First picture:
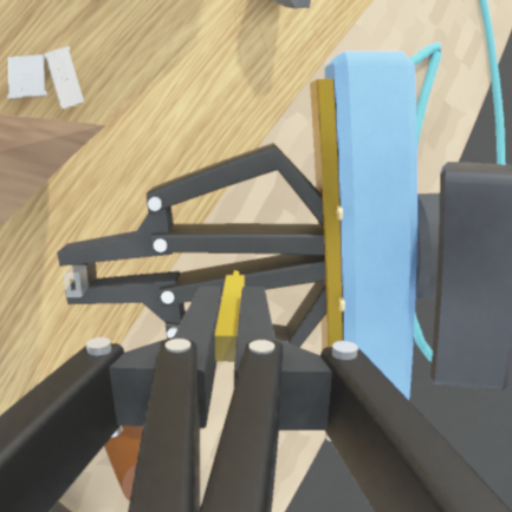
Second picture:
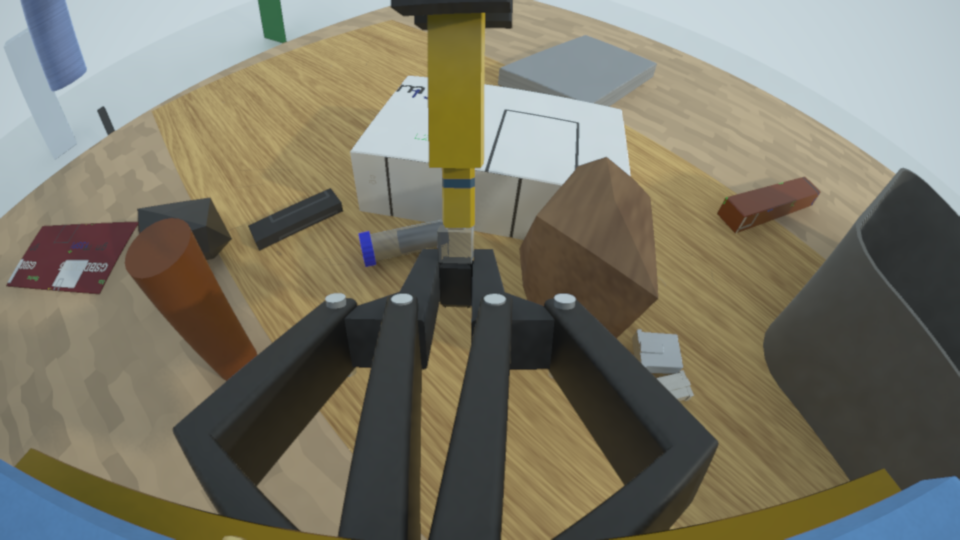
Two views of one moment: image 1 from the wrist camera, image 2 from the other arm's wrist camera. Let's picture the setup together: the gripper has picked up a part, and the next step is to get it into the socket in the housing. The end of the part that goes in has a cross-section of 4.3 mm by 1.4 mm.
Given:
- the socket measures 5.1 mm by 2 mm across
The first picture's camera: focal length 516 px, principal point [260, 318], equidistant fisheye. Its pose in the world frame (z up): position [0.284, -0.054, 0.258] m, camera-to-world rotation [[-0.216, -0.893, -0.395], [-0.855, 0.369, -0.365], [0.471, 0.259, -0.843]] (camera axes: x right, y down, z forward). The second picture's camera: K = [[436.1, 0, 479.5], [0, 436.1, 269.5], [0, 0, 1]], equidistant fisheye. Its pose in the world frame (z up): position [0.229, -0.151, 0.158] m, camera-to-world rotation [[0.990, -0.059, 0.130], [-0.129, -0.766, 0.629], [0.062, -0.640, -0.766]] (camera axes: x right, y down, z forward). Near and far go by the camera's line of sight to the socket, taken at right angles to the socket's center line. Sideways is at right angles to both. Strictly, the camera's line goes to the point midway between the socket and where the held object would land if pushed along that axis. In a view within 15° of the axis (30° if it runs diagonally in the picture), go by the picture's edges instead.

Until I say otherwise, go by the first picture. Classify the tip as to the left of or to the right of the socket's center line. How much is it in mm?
47.8 mm right
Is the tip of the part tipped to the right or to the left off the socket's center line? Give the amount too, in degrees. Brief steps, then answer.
Tip at [236, 277]
30 mm back along its center line: [231, 314]
If it were straight, that would be at [235, 315]
The difference has a component of 4.1 px to the left
At about 3.87 px/mm, that's 4.1 / 3.87 = 1.1 mm
Its rear end leans asin(1.1 / 30) = 2° that way, so its tip points to the right
Final answer: 2° right
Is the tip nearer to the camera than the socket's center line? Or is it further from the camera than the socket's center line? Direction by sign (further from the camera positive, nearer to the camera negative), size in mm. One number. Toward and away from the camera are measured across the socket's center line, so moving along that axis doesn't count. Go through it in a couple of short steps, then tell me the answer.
The first picture: tip at [236, 277], socket at [72, 285]
The second picture: tip at [458, 226], socket at [455, 228]
Let g be the gap along the axis, d the offset away from the first picture's camera, and s the offset to the right in the first picture
s ≈ 47.8 mm
In the first picture it looks -34.6 mm out along the axis: 0.45 g + 0.86 d - 0.25 s = -34.6
In the second picture it looks 0.2 mm out along the axis: 0.95 g + 0.19 d - 0.25 s = 0.2
Solving: g = 20.2 mm, d = -36.9 mm
Final answer: -36.9
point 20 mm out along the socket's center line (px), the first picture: [55, 305]
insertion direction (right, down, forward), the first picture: [-0.04, -0.40, 0.92]
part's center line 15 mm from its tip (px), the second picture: [457, 111]
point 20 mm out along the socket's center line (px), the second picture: [454, 157]
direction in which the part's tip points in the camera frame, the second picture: [0.00, 0.93, 0.37]
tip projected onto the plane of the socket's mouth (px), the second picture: [461, 354]
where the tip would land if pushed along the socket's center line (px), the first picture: [236, 258]
